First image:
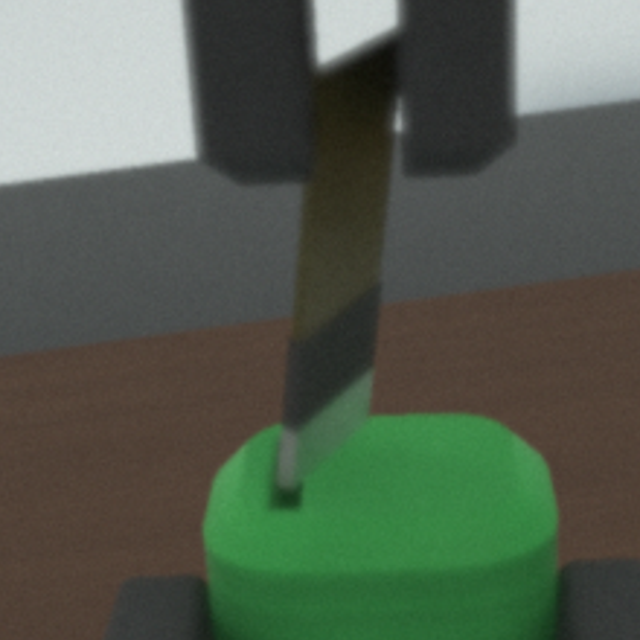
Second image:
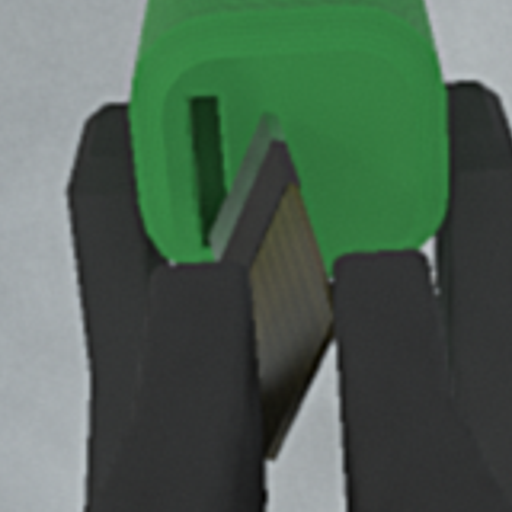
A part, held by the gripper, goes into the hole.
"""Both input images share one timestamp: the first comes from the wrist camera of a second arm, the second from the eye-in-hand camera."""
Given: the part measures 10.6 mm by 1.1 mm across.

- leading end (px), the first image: (324, 452)
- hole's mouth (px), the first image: (288, 470)
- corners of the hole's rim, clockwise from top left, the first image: (277, 436), (308, 434), (300, 508), (266, 509)
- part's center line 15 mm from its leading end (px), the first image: (344, 231)
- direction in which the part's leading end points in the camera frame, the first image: [-0.09, 0.81, 0.58]
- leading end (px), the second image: (242, 177)
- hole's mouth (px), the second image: (209, 175)
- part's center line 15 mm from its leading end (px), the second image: (275, 292)
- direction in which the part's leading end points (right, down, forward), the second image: [-0.17, -0.54, 0.83]
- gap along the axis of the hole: 1.1 mm
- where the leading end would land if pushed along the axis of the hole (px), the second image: (243, 171)
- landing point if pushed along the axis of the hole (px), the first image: (325, 467)
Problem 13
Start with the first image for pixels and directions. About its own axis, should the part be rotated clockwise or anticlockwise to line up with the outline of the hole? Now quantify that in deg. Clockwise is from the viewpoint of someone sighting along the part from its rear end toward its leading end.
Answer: 25.3 deg anticlockwise
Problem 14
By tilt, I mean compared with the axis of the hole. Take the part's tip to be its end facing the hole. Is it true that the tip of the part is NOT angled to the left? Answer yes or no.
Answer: no
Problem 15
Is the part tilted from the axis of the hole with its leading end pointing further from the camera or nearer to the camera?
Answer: further
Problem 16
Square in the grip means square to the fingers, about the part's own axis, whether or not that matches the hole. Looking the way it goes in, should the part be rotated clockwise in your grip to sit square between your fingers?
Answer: No
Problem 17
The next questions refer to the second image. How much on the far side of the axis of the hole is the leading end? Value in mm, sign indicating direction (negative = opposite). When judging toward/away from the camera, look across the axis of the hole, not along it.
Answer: -0.5
